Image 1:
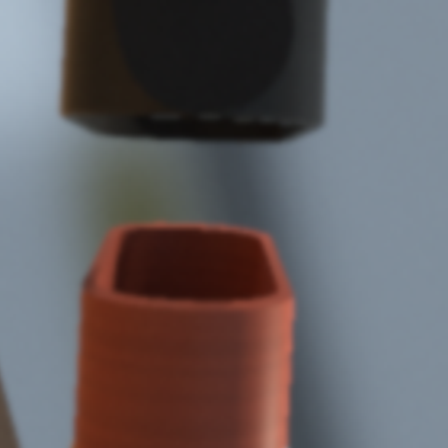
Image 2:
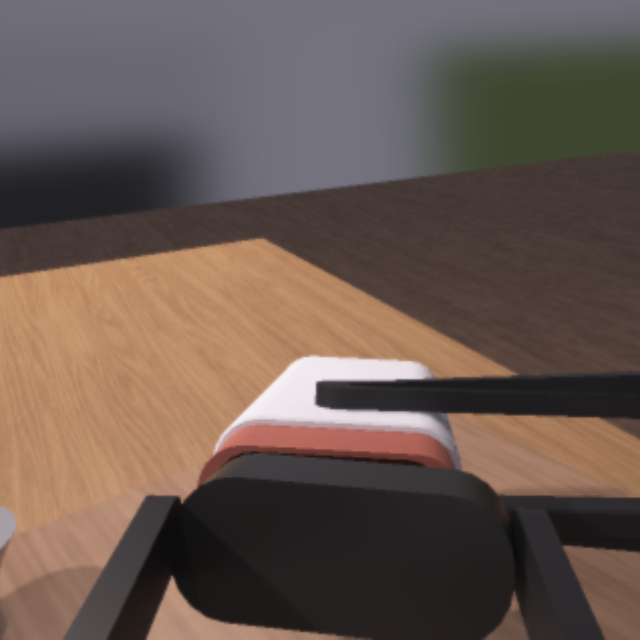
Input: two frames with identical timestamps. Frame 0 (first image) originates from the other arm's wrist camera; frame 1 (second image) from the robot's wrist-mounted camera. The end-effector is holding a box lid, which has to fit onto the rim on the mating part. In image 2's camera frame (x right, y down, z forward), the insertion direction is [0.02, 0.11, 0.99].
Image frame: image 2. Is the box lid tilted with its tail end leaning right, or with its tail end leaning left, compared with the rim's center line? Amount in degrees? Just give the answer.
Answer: left, 6°
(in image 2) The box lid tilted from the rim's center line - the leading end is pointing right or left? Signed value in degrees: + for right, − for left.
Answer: 6
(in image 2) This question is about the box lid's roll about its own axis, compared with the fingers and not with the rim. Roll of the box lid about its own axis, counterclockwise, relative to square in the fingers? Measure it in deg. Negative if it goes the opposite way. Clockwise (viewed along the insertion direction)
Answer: 0
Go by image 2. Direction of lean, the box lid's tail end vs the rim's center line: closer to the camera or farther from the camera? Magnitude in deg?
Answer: farther, 2°
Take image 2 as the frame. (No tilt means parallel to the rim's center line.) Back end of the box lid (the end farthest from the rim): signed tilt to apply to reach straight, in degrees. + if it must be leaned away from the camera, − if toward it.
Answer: -2°
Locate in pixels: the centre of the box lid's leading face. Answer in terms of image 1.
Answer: [192, 131]
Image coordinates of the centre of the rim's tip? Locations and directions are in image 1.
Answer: [189, 257]
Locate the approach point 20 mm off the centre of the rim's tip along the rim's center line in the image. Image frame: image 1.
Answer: [199, 60]
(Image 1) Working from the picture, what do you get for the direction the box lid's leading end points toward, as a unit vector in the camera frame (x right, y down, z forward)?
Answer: [-0.04, 0.99, -0.11]
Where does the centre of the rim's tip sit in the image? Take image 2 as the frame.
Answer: [328, 499]
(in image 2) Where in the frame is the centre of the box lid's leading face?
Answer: [353, 526]
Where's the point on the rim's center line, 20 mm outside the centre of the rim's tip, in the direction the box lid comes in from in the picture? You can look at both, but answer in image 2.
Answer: [317, 536]
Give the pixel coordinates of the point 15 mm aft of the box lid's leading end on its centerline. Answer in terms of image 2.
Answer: [337, 559]
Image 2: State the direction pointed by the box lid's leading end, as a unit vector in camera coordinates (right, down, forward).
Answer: [0.13, 0.11, 0.99]
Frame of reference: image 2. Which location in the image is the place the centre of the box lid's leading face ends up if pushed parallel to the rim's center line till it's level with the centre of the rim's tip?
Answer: [357, 502]
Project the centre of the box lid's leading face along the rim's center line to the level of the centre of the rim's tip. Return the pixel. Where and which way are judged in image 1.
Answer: [185, 266]
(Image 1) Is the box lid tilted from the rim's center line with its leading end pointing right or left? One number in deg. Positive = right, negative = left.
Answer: 1
